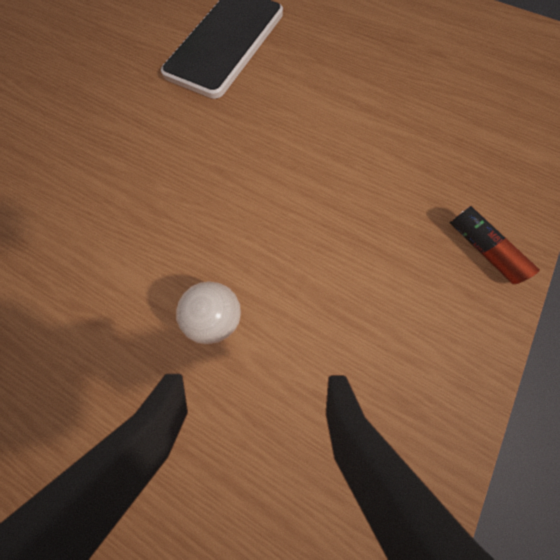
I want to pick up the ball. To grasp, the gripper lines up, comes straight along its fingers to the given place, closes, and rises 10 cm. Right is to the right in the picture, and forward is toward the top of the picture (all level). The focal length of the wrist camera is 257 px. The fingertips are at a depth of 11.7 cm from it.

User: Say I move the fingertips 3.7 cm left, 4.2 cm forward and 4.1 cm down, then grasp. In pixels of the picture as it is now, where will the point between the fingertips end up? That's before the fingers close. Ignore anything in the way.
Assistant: (206, 316)

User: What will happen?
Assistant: It's held firmly, and lifts cleanly.
